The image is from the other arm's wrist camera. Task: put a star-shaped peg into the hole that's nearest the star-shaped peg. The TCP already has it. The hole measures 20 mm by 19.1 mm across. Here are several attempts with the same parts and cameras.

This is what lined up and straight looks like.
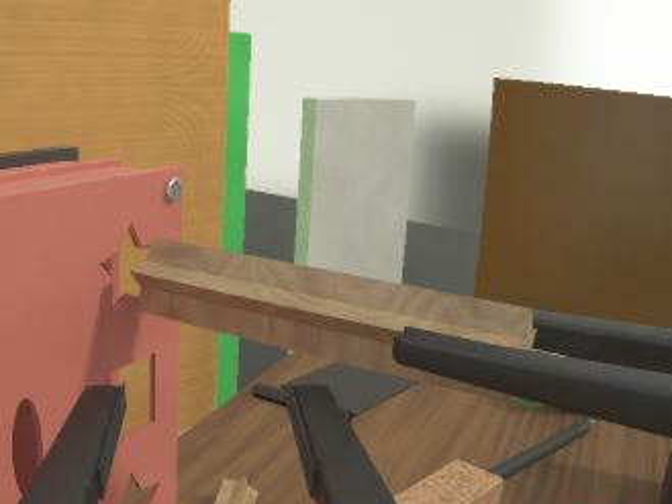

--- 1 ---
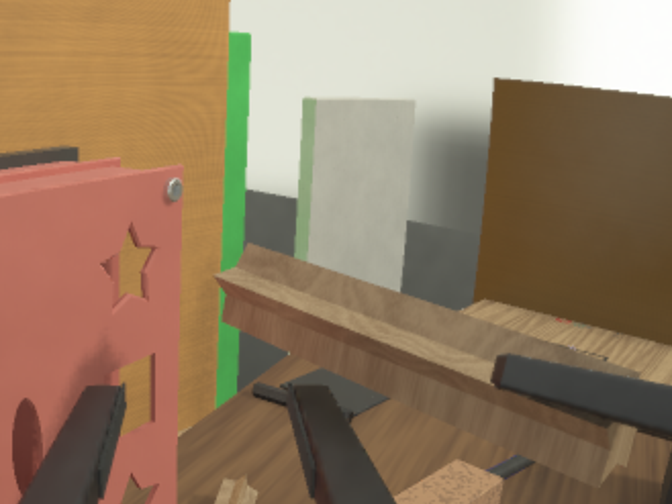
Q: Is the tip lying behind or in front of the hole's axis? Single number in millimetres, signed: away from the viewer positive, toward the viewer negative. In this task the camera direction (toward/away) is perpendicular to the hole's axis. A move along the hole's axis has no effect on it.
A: -2.8
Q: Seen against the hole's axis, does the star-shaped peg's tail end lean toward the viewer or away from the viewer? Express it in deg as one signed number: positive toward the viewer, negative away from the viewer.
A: +17

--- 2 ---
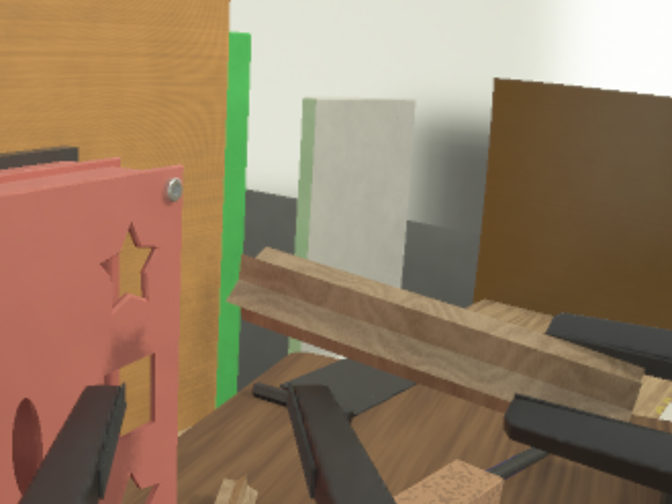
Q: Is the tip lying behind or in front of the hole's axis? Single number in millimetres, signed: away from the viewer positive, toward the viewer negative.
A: +5.3
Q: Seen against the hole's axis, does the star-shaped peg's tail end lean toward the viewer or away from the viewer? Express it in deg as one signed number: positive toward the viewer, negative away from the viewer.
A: -2

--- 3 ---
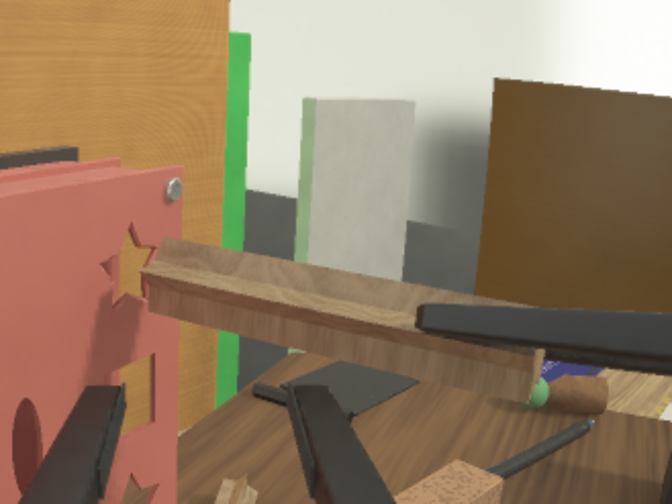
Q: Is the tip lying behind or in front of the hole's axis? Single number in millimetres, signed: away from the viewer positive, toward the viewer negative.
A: -0.2
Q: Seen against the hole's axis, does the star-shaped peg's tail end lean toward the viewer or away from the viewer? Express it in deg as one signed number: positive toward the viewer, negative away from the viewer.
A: 0

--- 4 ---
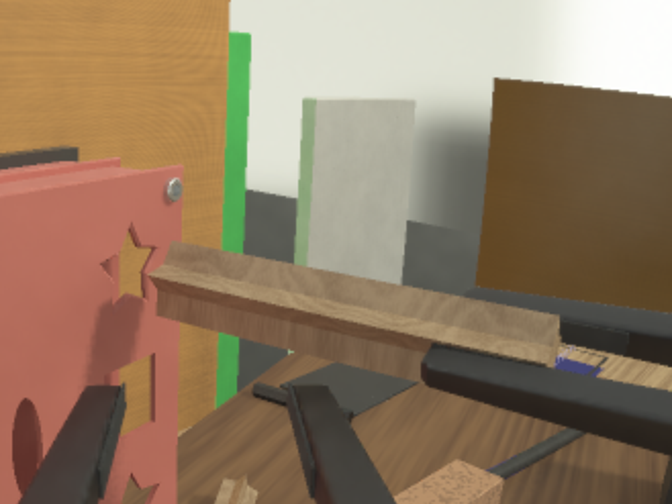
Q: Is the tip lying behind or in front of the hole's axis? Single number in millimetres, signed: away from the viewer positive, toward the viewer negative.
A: 0.0
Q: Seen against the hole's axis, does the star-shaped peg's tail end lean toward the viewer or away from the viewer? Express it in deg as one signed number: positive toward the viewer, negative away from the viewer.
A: 0

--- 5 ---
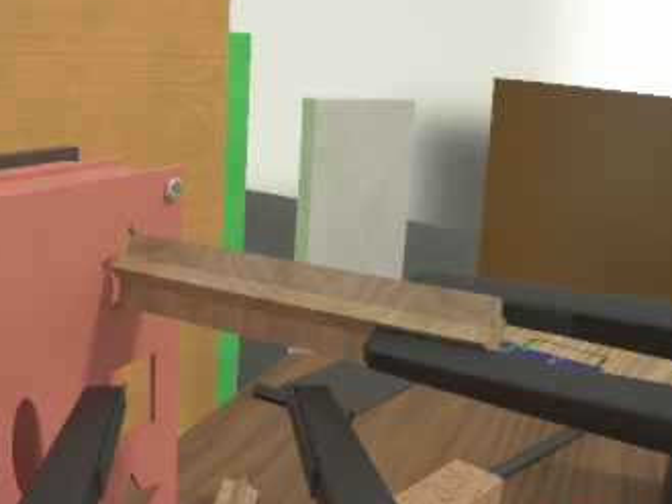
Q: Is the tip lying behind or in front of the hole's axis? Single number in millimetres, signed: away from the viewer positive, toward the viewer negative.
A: +0.1
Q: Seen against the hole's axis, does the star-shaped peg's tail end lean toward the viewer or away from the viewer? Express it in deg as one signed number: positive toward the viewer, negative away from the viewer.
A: 0

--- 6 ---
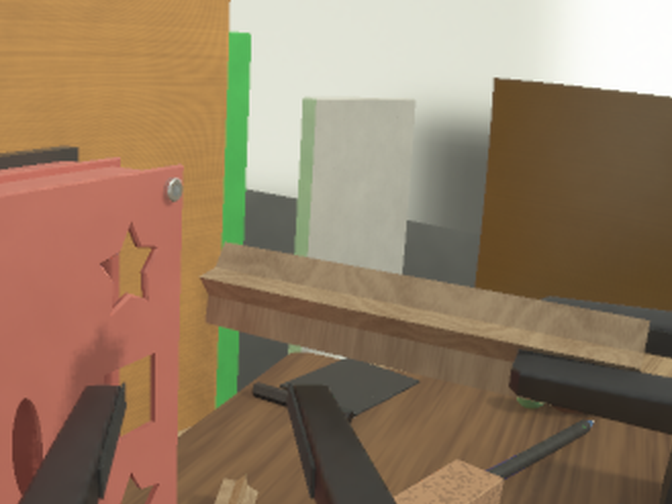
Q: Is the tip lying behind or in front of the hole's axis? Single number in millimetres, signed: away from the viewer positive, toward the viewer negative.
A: -4.8
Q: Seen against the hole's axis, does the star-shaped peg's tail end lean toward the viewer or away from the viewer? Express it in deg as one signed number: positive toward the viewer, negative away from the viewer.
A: 0

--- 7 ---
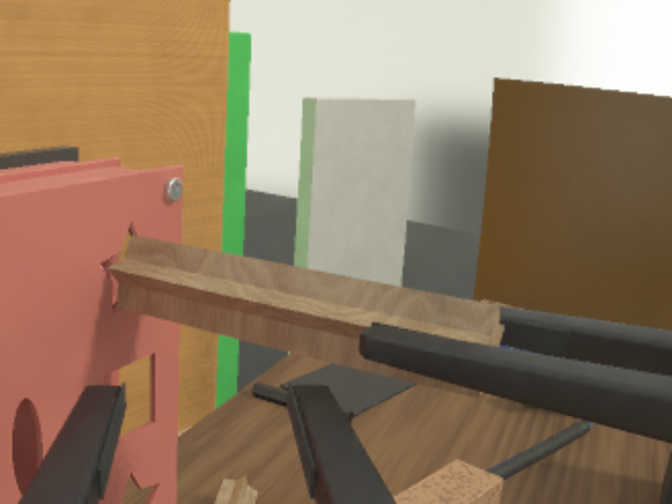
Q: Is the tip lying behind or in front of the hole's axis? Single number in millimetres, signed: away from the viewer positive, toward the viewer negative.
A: +0.2
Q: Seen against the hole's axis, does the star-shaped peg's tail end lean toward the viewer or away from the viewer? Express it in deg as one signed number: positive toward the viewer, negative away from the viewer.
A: 0
